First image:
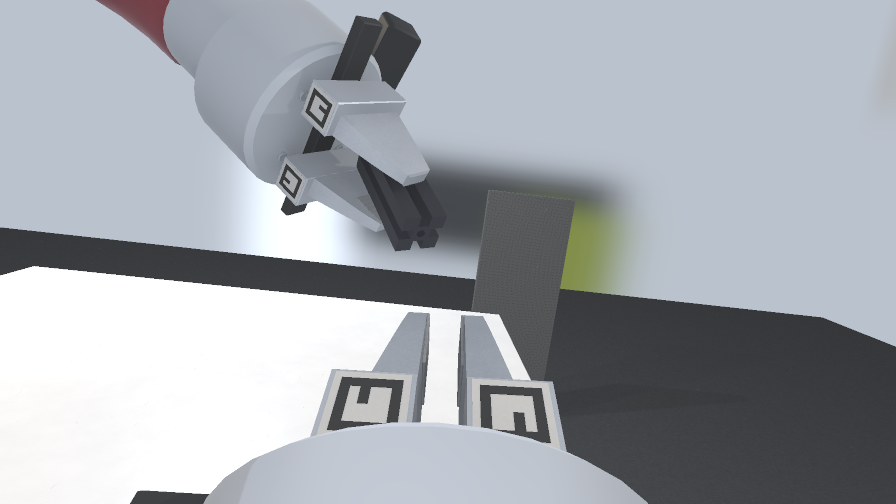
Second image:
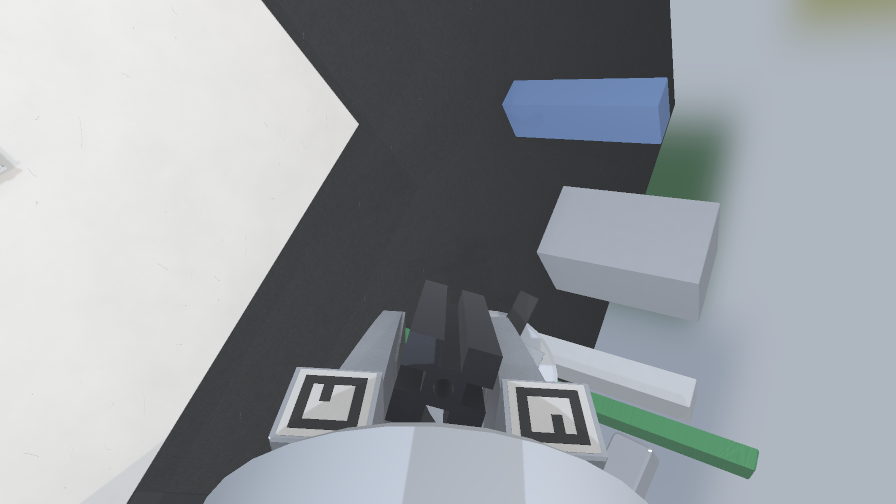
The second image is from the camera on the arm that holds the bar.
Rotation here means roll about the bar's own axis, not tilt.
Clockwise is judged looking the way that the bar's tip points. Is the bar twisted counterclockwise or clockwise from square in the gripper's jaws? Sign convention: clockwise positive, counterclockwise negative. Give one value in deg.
13
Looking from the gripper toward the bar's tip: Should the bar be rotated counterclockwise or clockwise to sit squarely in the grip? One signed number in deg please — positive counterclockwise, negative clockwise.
13
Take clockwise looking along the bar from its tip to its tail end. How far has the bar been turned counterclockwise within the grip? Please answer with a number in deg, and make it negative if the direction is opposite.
13
